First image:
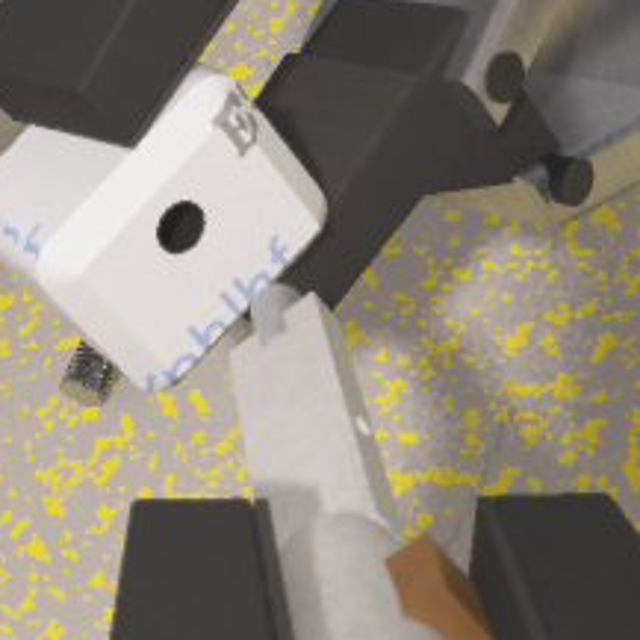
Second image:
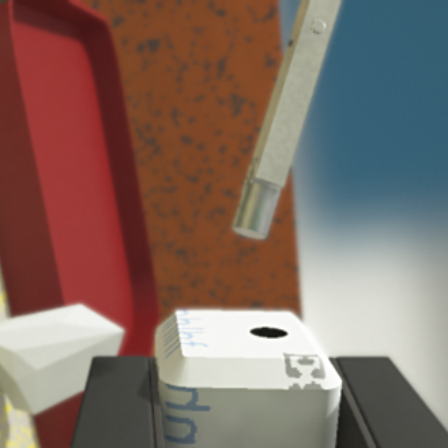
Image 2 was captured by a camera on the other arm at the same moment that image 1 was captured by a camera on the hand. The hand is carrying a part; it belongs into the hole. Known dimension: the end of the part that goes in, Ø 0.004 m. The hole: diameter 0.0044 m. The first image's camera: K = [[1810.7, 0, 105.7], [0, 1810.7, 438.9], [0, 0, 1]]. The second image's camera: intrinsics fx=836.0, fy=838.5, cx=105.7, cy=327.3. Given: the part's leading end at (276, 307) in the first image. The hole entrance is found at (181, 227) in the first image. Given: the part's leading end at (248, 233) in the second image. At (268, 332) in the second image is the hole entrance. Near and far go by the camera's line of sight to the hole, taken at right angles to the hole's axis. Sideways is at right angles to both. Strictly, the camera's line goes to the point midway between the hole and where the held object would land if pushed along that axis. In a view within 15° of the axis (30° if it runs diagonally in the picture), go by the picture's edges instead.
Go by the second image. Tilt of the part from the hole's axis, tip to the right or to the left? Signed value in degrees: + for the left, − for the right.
13.1

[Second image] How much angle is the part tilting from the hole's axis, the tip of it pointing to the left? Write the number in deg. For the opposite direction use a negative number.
13.1

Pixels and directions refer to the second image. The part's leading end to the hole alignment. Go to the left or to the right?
right

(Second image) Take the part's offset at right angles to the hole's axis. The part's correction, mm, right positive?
2.9 mm

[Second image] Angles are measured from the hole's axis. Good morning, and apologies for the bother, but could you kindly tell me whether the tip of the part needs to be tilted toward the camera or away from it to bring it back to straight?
Away

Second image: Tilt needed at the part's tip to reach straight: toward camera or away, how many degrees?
Away, 24.1°
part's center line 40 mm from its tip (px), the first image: (350, 616)
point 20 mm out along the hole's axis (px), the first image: (327, 324)
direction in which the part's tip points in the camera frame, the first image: [-0.02, -0.49, 0.87]
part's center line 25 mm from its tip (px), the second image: (313, 24)
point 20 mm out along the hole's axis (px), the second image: (281, 155)
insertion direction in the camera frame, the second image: [-0.01, 0.95, 0.30]
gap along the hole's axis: 11.4 mm
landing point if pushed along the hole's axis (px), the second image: (242, 331)
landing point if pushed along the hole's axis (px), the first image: (197, 253)

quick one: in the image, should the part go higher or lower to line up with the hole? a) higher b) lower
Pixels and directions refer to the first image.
a

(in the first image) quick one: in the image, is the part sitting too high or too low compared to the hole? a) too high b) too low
b
